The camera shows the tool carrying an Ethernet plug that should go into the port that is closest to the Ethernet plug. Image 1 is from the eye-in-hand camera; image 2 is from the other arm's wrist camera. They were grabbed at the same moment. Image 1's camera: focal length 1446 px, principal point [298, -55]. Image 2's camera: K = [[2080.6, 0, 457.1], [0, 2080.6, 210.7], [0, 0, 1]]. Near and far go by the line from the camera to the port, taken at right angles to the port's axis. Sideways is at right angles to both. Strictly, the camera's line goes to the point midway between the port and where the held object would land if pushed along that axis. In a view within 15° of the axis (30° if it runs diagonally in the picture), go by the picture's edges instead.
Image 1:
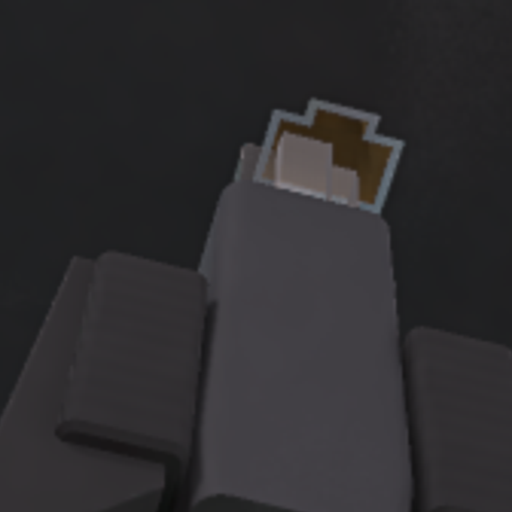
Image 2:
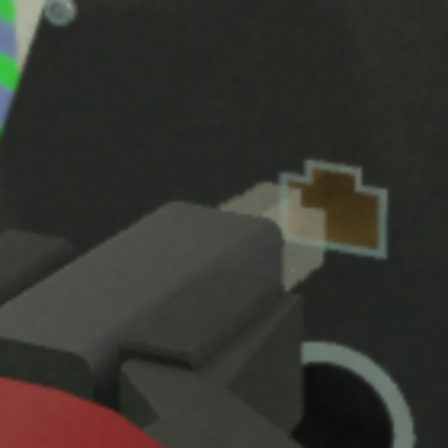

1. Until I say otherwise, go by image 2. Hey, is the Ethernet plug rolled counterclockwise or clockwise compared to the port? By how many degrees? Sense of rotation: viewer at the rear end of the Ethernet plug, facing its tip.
Clockwise, 0.2°

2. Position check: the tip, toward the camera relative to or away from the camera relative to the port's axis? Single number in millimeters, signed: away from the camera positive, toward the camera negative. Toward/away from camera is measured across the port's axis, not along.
2.5

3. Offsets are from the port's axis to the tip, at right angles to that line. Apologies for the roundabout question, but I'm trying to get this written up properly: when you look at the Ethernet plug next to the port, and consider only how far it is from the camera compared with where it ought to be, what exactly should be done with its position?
Move it closer to the camera

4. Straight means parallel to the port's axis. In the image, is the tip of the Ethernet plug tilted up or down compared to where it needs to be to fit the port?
down

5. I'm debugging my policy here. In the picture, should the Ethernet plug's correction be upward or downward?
Downward

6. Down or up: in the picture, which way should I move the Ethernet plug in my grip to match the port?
down
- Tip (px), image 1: [292, 184]
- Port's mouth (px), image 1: [327, 162]
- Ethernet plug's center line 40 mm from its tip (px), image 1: [283, 439]
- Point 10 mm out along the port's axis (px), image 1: [328, 212]
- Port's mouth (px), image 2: [333, 215]
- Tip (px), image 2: [281, 227]
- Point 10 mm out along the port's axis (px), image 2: [299, 244]
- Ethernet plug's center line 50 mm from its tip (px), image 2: [60, 383]
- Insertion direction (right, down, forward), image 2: [0.35, -0.34, 0.87]
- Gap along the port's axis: 6.7 mm
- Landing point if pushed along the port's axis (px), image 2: [304, 208]
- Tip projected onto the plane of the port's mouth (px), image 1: [292, 151]

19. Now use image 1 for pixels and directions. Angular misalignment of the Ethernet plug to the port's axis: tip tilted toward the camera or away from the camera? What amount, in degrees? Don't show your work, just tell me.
Away, 2.6°

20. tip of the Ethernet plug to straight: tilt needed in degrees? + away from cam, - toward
-2.6°
